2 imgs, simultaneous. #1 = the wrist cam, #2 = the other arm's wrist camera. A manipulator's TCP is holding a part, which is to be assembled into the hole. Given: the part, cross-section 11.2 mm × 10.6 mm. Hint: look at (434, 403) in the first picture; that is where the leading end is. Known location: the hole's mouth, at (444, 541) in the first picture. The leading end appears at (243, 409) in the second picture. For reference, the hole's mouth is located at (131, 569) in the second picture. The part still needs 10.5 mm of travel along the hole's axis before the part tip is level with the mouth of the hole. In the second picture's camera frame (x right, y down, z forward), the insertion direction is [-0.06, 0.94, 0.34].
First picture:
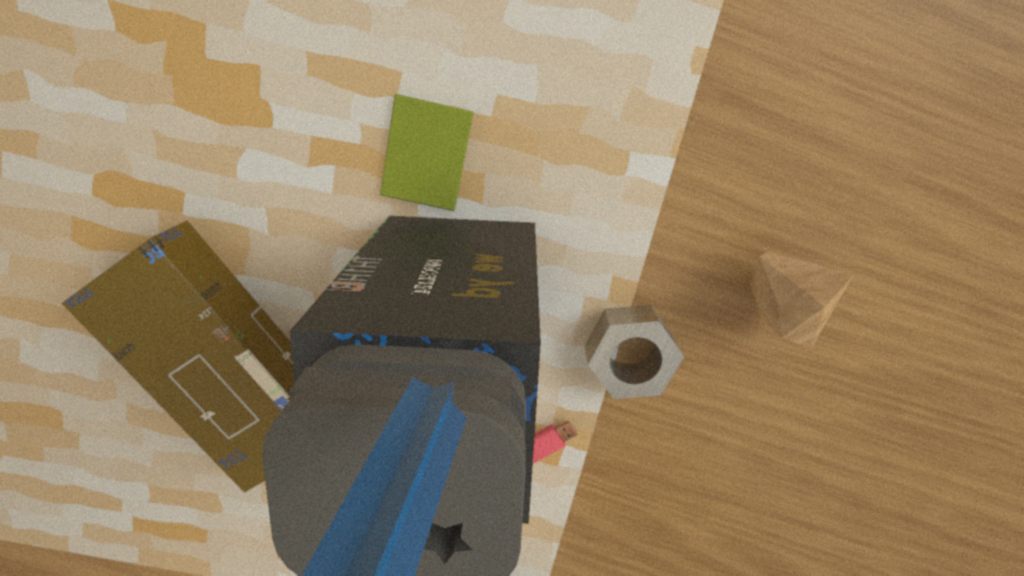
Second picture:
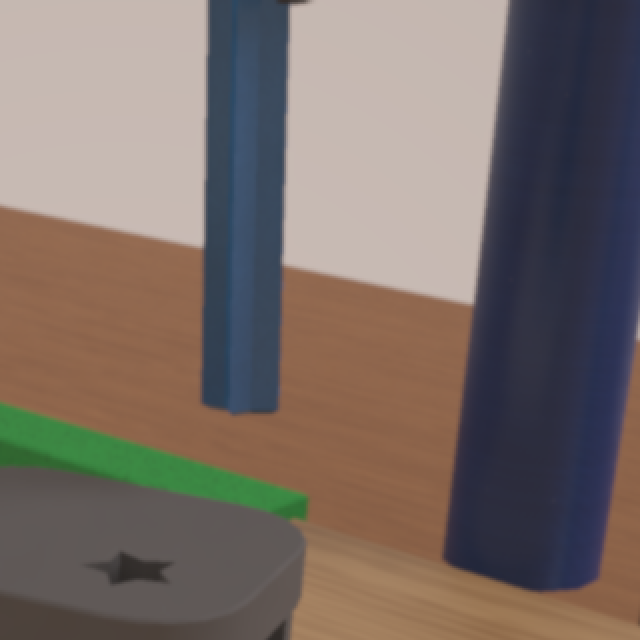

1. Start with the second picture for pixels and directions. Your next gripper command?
Tilt the part's back end 3° to the right and 4° nearer to the camera, pivoting on its leading end. Shift the part 12.7 mm to the left and 36.6 mm nearer to the camera. Then guide it straight in.
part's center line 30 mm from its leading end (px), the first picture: (379, 525)
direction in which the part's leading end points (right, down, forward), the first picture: [0.10, -0.31, 0.95]
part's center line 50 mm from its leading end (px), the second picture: (252, 28)
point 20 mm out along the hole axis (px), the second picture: (142, 407)
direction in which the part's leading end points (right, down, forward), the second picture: [0.00, 0.96, 0.28]
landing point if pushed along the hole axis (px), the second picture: (237, 483)
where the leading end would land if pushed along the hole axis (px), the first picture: (442, 372)
